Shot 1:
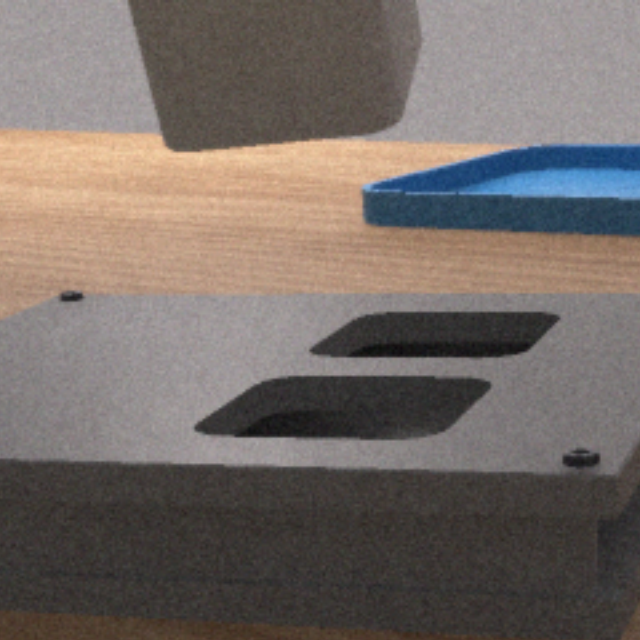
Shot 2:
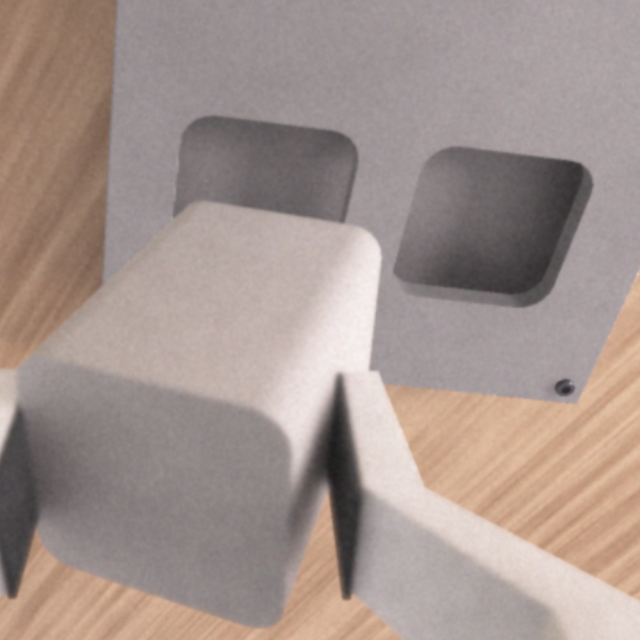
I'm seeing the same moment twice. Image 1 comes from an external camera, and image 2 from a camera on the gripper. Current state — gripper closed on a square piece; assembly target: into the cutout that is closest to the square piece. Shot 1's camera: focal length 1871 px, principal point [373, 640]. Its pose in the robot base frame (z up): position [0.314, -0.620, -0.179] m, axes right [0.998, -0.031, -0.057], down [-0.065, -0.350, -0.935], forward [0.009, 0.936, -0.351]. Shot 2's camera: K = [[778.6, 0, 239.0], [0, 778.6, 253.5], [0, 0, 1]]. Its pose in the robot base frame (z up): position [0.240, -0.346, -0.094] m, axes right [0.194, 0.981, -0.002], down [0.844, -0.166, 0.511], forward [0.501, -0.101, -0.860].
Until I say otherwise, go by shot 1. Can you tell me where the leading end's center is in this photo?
[296, 89]
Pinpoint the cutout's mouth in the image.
[346, 405]
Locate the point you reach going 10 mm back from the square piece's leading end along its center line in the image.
[281, 18]
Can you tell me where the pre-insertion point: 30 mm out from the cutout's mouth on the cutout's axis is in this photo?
[333, 193]
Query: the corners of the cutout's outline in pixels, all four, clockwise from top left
[178, 435], [269, 374], [501, 377], [437, 440]
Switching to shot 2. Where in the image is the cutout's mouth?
[261, 204]
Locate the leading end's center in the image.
[273, 304]
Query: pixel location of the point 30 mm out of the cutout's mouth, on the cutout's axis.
[264, 280]
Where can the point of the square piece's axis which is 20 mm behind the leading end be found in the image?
[229, 373]
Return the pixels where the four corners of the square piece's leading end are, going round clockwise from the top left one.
[179, 196], [383, 230], [364, 408], [183, 365]
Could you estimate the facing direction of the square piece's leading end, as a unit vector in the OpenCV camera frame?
[0.35, -0.43, 0.83]
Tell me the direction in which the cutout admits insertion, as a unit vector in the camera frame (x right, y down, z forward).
[0.00, -0.51, 0.86]
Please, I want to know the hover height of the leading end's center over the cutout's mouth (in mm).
44
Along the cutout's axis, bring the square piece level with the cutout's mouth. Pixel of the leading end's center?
[266, 185]
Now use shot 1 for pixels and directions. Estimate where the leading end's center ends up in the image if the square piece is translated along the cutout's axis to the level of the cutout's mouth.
[318, 404]
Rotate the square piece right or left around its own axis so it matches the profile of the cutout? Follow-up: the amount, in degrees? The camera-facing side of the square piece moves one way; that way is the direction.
7° left
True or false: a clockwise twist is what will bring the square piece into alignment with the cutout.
True
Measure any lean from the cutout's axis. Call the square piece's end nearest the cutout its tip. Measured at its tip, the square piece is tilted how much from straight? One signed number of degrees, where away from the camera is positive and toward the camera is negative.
+19°
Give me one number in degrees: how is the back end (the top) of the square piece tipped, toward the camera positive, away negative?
+19°
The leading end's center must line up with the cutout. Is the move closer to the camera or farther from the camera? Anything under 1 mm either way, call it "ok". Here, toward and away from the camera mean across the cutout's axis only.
closer
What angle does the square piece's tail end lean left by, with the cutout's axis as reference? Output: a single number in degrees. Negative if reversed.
7
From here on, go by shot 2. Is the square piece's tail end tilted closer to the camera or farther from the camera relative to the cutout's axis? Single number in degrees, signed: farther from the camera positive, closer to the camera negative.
-5
